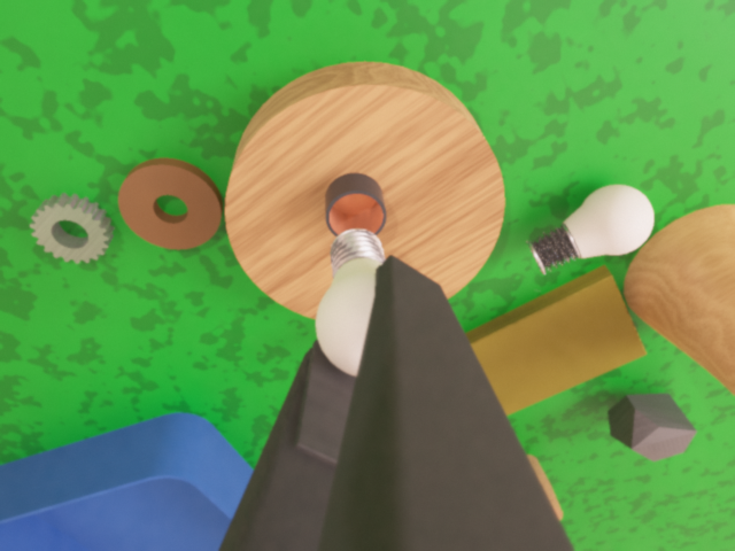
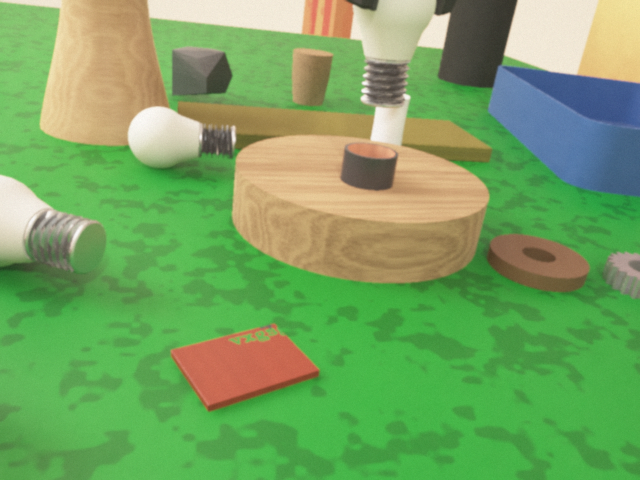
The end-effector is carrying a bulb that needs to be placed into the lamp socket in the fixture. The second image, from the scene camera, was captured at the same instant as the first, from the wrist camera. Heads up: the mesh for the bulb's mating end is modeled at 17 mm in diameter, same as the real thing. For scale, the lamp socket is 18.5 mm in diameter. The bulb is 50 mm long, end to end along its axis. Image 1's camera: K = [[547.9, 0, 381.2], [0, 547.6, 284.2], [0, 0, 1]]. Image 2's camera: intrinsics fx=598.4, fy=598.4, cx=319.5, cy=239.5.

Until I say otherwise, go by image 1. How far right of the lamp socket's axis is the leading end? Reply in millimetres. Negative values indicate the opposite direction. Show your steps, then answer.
Leading end at (355, 249), lamp socket at (356, 217)
Gap along the axis ≈ 18.5 mm
Pushed straight in, it lands at (352, 218)
Its miss has a component of 3.8 px left
Scale that way ≈ 2.9 px/mm
Offset = 3.8 / 2.9 = 1.3 mm
Final answer: -1.3
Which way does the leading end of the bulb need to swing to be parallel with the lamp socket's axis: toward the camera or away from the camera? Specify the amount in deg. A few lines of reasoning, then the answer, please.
If it were straight, the bulb would be seen about 35° from end-on
It's seen about 35° from end-on
Its back end leans 35 - 35 = 0°
Final answer: 0°
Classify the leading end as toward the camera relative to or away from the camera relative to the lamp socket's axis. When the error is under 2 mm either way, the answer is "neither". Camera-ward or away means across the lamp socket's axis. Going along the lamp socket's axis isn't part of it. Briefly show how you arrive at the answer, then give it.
Image 1: leading end at (355, 249), lamp socket at (356, 217)
Image 2: leading end at (382, 103), lamp socket at (371, 150)
Let g be the gap along the axis, d the offset away from image 1's camera, and s the offset to the right in image 1
s ≈ -1.3 mm
In image 1 it looks 10.1 mm out along the axis: 0.53 g + 0.85 d + 0.01 s = 10.1
In image 2 it looks 17.9 mm out along the axis: 0.96 g + 0.27 d + 0.04 s = 17.9
Solving: g = 18.6 mm, d = 0.3 mm
Final answer: neither
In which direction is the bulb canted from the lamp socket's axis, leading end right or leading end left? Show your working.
Leading end at (355, 249)
30 mm back along its center line: (367, 310)
If it were straight, that would be at (362, 312)
The difference has a component of 5.4 px right
At about 3.62 px/mm, that's 5.4 / 3.62 = 1.5 mm
Its back end leans asin(1.5 / 30) = 3° that way, so its leading end points left
Final answer: Left
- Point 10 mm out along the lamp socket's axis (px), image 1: (358, 233)
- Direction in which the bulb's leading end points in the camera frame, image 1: [-0.14, -0.61, 0.78]
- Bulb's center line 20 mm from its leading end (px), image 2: (389, 47)
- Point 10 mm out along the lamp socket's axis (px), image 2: (375, 125)
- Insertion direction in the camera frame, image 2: [-0.12, 0.90, 0.42]
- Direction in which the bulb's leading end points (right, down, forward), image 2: [-0.07, 0.91, 0.42]
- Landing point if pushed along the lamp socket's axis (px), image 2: (374, 150)
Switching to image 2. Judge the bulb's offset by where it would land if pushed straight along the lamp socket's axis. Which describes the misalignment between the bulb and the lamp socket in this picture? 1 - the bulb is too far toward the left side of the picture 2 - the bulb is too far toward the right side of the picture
2
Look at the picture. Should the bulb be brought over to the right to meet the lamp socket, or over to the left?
left
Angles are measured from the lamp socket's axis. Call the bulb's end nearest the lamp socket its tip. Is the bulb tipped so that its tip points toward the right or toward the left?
Its tip points toward the right.
